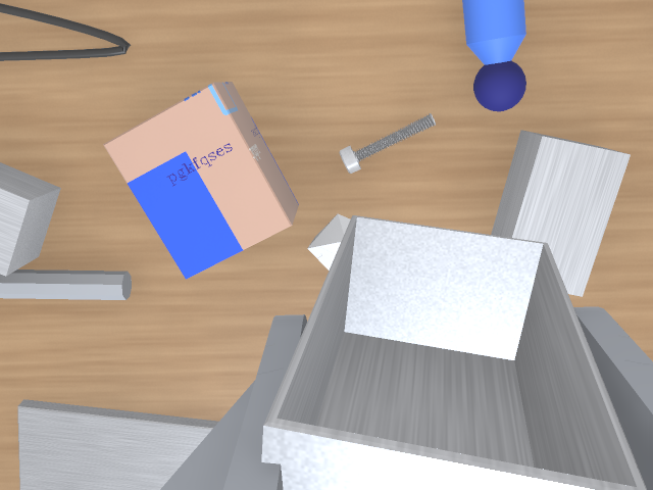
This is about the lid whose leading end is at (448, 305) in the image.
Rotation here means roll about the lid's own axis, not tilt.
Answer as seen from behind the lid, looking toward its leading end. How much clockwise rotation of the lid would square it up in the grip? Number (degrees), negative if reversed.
8.5
